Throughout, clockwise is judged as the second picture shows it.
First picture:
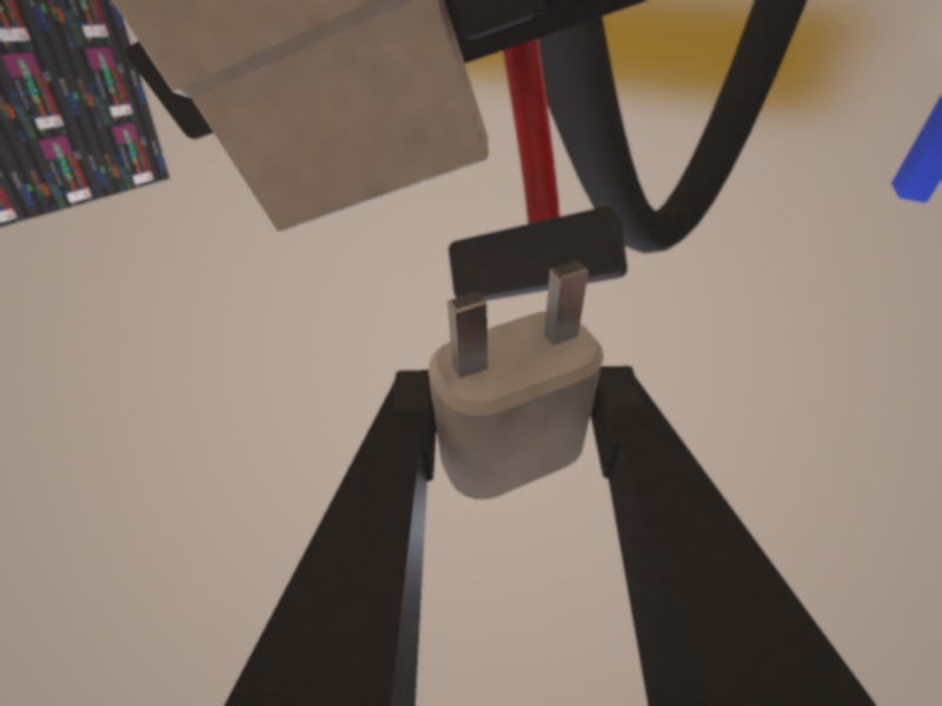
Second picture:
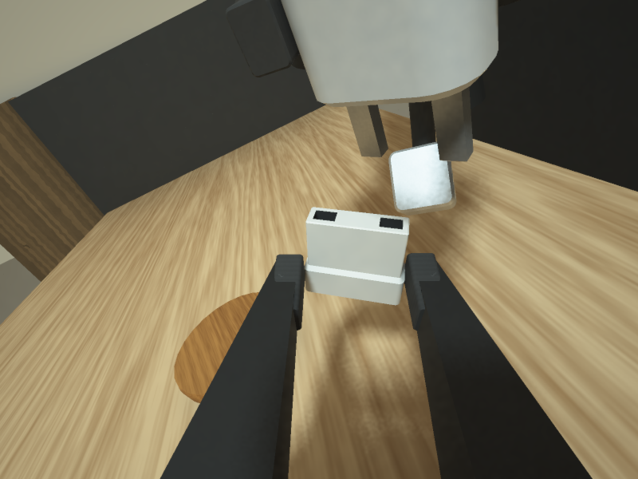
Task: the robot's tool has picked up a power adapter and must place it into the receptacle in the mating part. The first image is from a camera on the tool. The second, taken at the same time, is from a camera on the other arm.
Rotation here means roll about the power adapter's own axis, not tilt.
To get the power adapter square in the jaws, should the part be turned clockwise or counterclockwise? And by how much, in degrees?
counterclockwise, 24 degrees
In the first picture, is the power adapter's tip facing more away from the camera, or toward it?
toward
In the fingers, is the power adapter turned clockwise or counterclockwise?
clockwise
